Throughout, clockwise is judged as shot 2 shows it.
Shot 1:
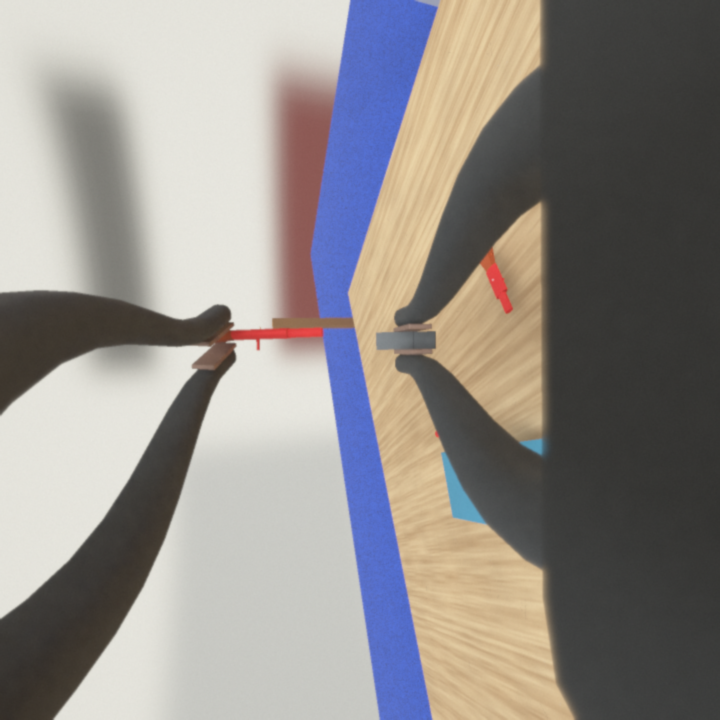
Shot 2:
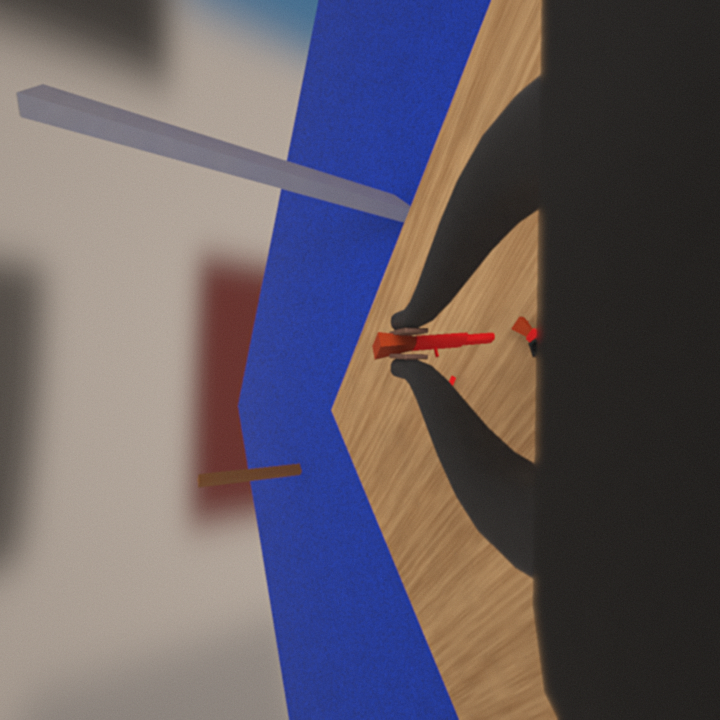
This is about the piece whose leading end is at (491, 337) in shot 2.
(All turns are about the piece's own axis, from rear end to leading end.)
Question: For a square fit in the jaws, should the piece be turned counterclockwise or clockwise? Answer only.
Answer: clockwise
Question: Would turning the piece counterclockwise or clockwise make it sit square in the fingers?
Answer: clockwise
